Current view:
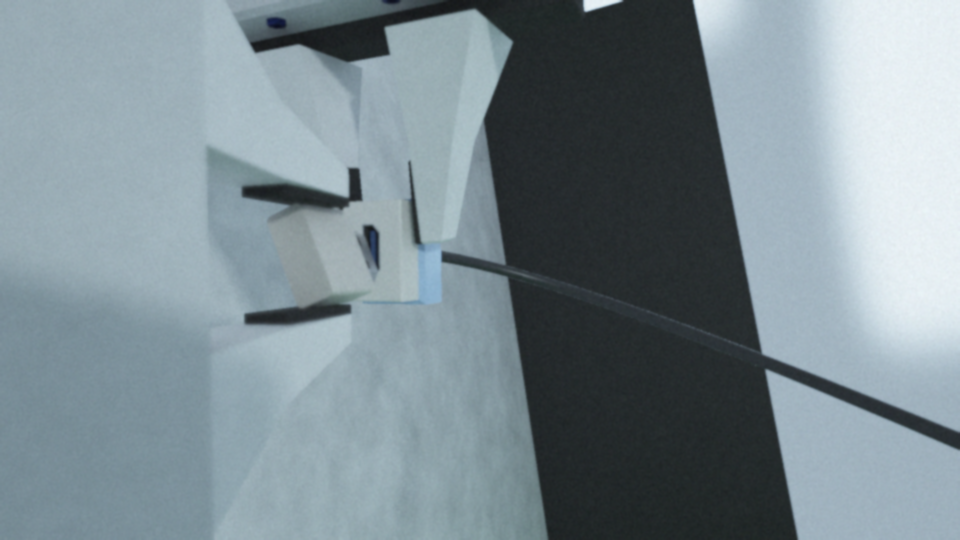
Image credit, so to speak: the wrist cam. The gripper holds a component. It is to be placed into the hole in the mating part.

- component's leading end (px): (364, 257)
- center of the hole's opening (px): (371, 251)
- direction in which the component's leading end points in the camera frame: [0.27, -0.01, 0.96]
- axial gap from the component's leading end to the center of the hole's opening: 11.4 mm
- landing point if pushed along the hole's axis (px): (387, 257)
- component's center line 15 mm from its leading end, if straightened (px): (327, 256)

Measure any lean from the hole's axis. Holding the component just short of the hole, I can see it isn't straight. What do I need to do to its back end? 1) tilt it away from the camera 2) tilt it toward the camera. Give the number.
1

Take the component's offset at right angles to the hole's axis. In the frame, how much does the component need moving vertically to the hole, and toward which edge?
1.6 mm, toward the top edge

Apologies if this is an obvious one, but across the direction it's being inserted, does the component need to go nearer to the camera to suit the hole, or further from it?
further

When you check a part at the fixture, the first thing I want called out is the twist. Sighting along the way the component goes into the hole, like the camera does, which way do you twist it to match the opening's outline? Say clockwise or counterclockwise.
clockwise
